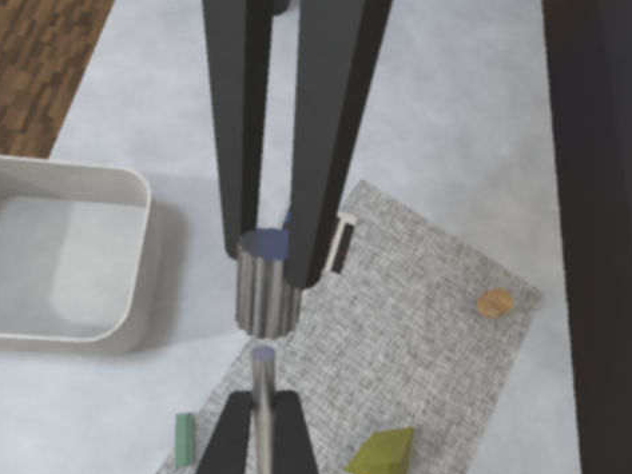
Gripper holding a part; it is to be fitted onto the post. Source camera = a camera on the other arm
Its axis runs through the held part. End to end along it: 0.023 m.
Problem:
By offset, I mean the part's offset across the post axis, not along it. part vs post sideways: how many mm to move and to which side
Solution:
1.3 mm, left
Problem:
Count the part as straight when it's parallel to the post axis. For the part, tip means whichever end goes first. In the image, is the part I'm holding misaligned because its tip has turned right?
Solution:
No
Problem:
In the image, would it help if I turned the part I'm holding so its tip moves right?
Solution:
Yes
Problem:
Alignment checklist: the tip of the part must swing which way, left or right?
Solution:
right
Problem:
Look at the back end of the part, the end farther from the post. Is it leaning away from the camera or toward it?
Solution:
Toward it
